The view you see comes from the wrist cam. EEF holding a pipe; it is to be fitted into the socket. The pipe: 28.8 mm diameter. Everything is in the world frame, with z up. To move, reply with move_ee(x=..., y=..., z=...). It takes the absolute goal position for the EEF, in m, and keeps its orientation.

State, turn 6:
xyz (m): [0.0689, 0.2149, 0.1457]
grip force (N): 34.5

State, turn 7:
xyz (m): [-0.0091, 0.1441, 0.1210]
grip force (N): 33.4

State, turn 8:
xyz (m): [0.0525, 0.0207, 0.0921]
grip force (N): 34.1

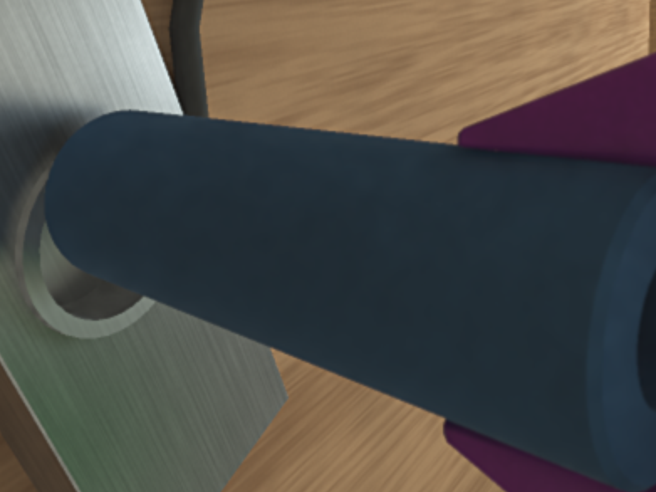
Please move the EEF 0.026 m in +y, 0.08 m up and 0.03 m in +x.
move_ee(x=0.0825, y=0.0467, z=0.1721)
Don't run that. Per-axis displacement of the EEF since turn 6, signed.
[-0.0164, -0.1942, -0.0536]
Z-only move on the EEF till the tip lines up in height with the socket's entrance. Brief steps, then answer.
Now at [0.0525, 0.0207, 0.0921]
Move by [0.0000, 0.0000, -0.0031]
x: 0.0525 + 0.0000 = 0.0525
y: 0.0207 + 0.0000 = 0.0207
z: 0.0921 - 0.0031 = 0.0890
So: move_ee(x=0.0525, y=0.0207, z=0.0890)
